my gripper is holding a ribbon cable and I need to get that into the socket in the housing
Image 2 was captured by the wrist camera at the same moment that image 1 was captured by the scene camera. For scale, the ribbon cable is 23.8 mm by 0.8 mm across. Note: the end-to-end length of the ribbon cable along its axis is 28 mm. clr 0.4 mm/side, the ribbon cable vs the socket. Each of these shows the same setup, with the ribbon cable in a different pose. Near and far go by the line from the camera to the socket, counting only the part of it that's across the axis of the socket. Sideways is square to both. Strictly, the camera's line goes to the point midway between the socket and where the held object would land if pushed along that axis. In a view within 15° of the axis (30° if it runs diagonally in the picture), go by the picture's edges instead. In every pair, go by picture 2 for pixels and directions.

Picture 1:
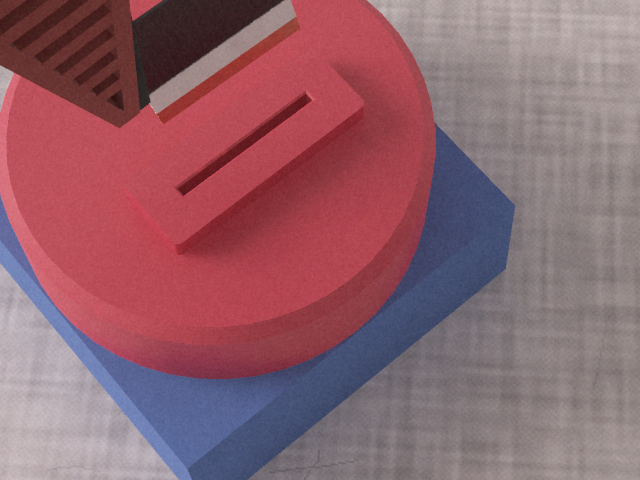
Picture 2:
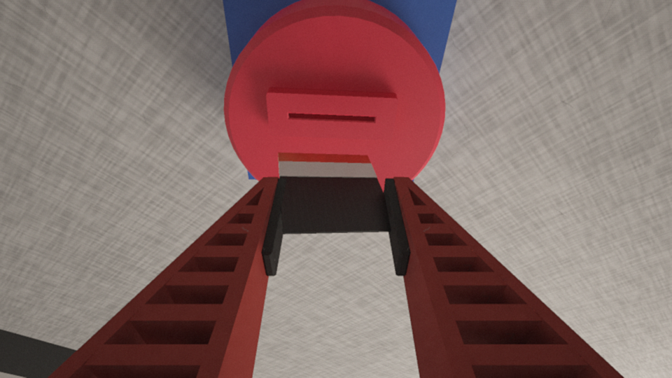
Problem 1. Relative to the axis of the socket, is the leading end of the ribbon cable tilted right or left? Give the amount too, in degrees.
10 deg left
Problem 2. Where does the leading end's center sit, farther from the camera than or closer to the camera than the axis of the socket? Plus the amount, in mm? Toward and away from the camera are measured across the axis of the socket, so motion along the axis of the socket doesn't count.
5 mm farther
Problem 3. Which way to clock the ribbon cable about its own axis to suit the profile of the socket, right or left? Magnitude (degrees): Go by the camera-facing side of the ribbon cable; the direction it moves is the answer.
6 deg left
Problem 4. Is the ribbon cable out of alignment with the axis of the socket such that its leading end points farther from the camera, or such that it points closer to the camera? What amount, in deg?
1 deg closer
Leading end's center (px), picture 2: (324, 155)
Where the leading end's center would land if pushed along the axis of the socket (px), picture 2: (325, 132)
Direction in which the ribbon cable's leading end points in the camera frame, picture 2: [-0.17, -0.63, 0.76]

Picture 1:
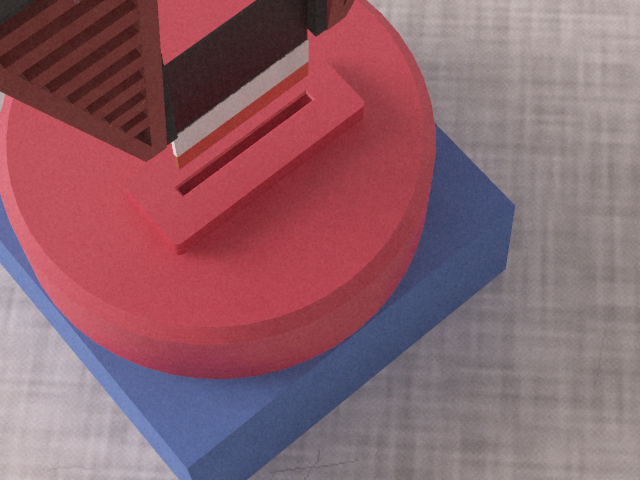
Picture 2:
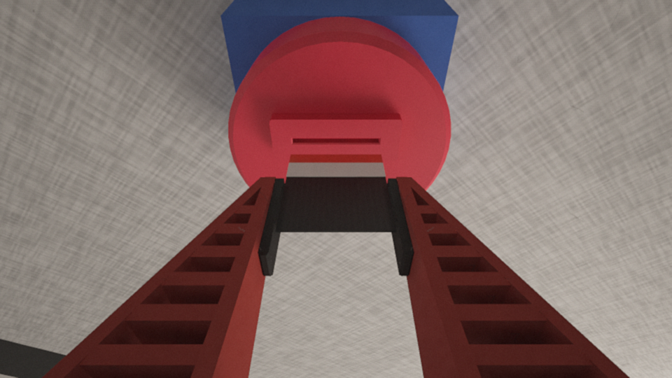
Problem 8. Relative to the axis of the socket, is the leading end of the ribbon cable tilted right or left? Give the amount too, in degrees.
0 deg
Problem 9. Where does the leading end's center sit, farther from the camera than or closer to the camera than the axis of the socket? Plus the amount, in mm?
0 mm
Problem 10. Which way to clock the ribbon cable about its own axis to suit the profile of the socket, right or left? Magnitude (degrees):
0 deg
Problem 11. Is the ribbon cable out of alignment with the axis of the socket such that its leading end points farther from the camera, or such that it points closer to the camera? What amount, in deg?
0 deg
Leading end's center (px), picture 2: (335, 155)
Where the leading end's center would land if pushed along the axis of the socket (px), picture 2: (335, 141)
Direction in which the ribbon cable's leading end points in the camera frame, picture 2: [0.00, -0.62, 0.79]

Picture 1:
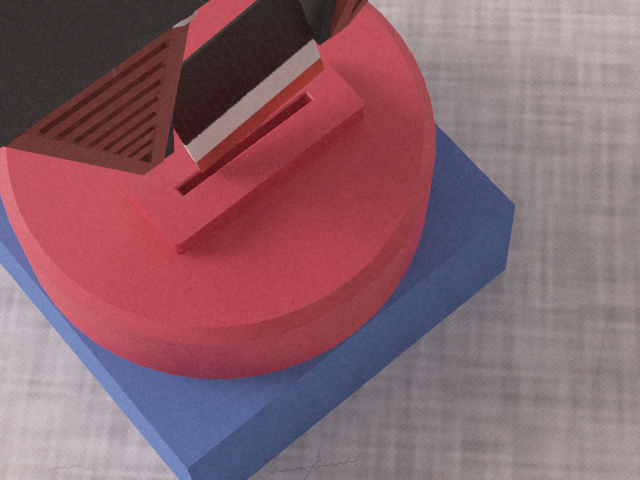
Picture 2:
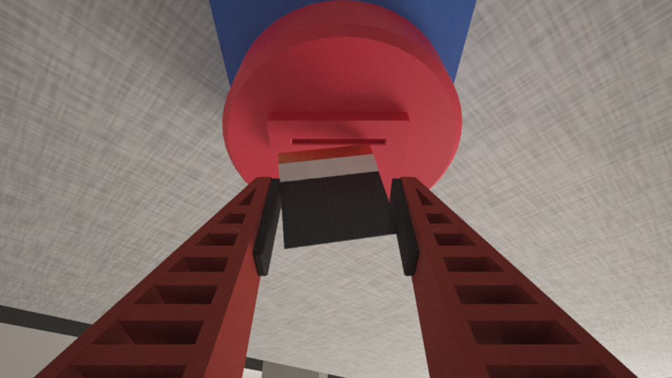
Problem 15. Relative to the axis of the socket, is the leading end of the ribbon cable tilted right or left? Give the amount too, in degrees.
9 deg left
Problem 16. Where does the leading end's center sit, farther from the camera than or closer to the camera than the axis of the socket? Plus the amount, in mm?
0 mm
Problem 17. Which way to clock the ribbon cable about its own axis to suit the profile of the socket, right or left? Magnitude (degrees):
0 deg
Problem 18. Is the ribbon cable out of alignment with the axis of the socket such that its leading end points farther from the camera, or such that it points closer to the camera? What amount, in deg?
3 deg closer
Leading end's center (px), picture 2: (324, 149)
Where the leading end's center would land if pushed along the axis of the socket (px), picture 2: (324, 143)
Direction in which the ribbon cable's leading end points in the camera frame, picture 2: [-0.16, -0.74, 0.65]

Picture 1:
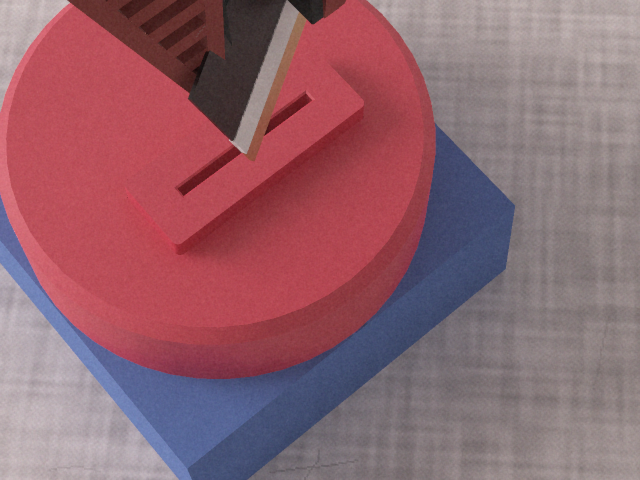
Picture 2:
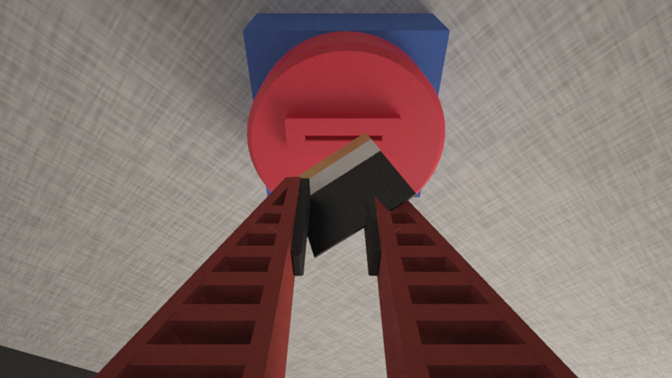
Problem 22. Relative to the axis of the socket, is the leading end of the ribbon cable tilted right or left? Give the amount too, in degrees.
16 deg left
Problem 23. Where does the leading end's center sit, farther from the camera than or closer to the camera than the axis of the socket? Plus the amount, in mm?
4 mm closer
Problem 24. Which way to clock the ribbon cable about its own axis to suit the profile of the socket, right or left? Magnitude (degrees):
29 deg right
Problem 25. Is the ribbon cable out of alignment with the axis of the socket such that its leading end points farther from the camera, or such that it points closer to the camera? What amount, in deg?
1 deg closer
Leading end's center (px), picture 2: (327, 158)
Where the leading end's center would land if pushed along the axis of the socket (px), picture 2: (329, 127)
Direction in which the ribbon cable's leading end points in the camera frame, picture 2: [-0.28, -0.56, 0.78]

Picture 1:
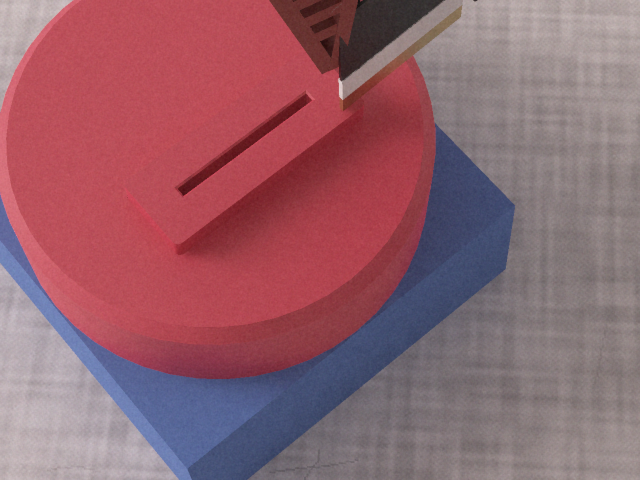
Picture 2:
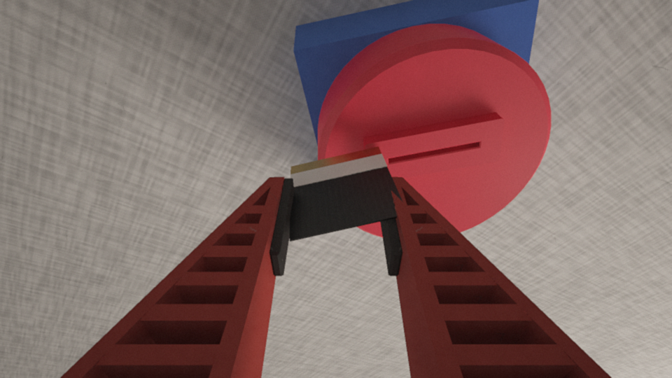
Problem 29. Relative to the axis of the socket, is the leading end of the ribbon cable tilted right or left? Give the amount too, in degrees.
3 deg left
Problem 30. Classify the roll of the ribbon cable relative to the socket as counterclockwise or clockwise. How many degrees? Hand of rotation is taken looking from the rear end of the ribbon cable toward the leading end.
1 deg counterclockwise
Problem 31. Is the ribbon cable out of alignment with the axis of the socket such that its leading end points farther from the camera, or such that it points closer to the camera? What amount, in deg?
1 deg farther
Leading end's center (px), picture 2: (334, 157)
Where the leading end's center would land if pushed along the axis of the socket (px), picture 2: (334, 156)
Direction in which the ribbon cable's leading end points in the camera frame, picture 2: [-0.10, -0.57, 0.82]

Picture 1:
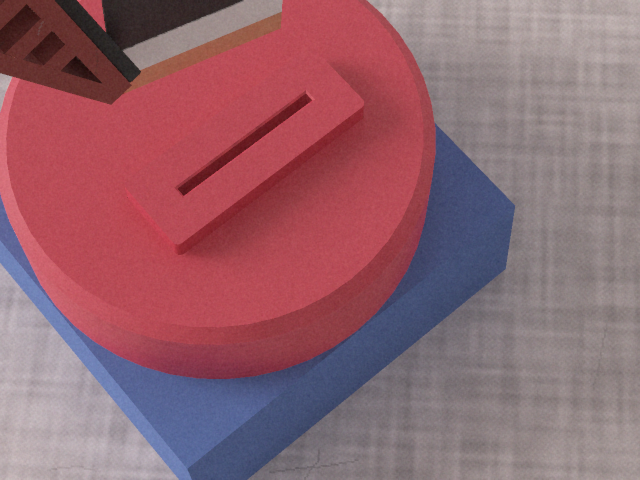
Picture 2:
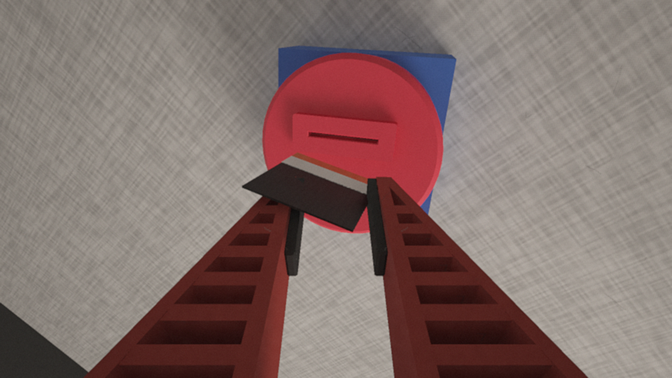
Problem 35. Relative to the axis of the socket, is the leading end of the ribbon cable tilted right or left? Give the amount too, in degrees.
4 deg right
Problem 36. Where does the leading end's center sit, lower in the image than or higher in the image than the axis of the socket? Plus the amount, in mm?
2 mm lower
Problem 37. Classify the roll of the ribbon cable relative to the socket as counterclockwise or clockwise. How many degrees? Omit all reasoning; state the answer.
12 deg clockwise
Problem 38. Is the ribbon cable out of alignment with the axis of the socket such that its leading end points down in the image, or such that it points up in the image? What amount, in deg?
1 deg down
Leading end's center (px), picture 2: (337, 168)
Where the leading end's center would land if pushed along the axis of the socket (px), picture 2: (354, 145)
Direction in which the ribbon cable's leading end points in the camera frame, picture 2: [0.29, -0.33, 0.90]
